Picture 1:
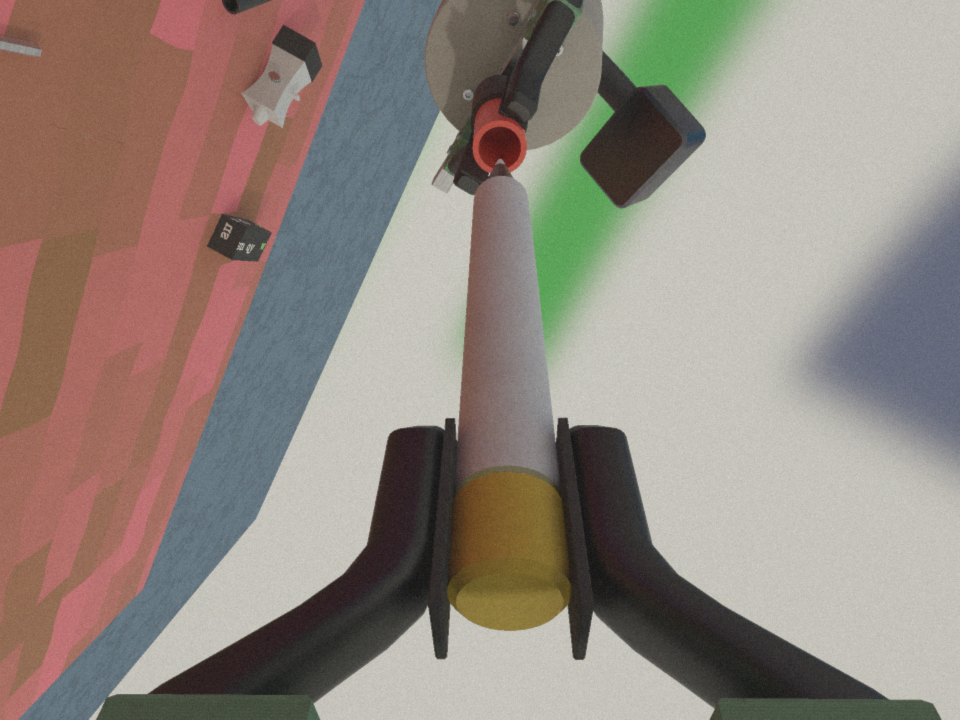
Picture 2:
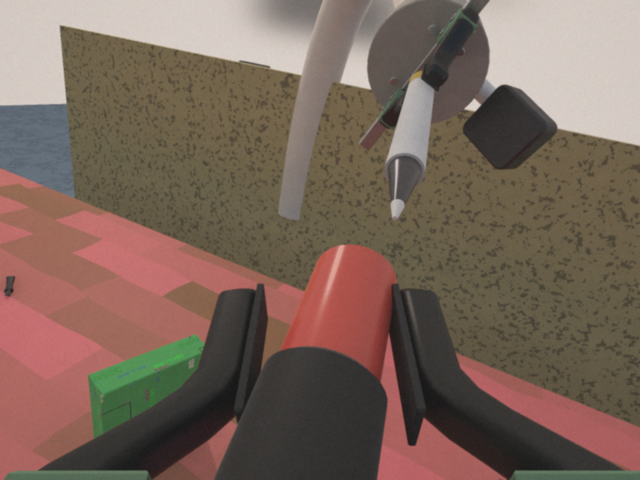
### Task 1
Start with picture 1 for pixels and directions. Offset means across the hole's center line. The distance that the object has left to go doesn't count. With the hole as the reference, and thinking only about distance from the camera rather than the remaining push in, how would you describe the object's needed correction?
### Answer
Further from the camera
